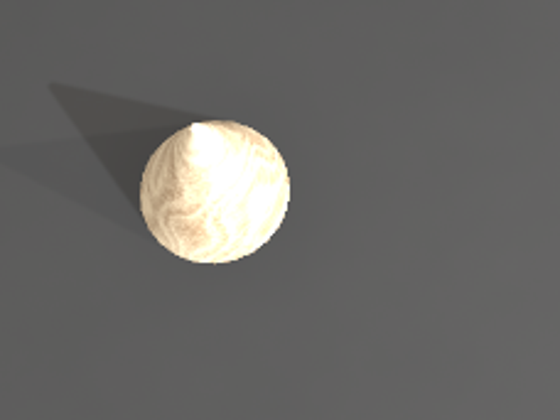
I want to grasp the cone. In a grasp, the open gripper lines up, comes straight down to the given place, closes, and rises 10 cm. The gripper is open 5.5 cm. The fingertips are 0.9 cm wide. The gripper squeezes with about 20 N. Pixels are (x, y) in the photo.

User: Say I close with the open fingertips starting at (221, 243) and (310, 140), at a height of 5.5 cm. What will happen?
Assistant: The fingers miss it, and close on air.
